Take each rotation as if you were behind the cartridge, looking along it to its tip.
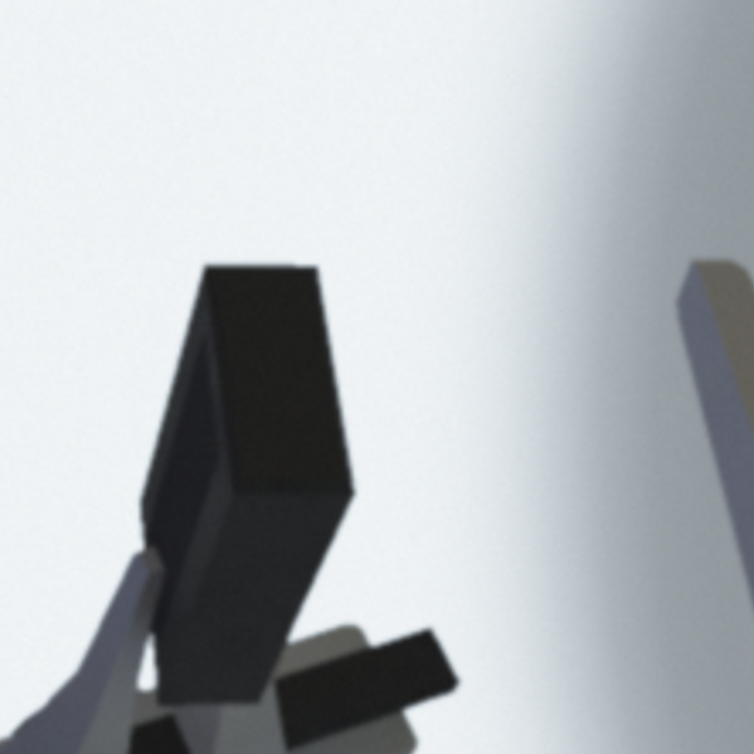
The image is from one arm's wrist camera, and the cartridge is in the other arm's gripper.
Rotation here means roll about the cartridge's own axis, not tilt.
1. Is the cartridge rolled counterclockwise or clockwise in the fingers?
counterclockwise
